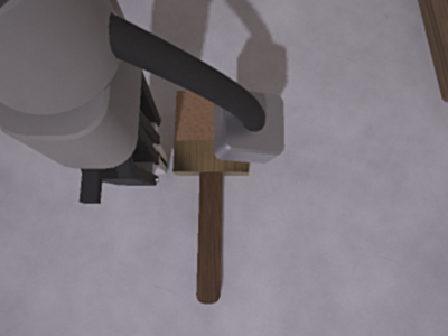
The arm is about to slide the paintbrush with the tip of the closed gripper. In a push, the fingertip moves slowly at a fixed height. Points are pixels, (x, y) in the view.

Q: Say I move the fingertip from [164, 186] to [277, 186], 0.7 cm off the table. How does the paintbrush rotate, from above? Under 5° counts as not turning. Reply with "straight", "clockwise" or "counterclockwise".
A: counterclockwise
